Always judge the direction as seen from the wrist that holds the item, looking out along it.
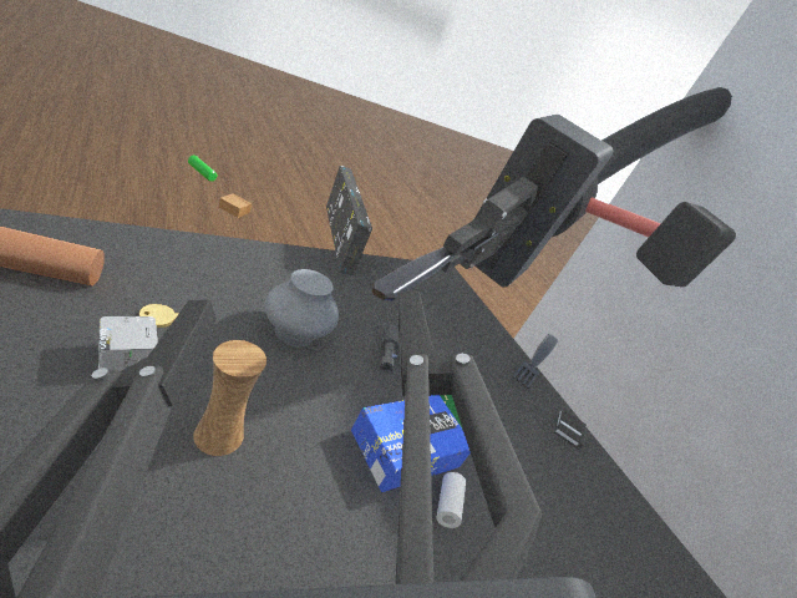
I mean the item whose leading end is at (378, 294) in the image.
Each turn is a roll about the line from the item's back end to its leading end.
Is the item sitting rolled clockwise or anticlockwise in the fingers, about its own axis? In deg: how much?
clockwise, 15 degrees
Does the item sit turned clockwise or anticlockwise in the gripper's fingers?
clockwise
